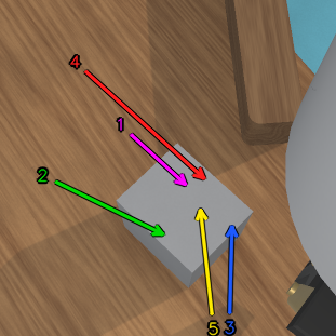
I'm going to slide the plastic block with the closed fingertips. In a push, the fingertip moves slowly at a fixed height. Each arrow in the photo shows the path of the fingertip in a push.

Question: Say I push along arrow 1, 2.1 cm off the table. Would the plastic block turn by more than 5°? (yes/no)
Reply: yes
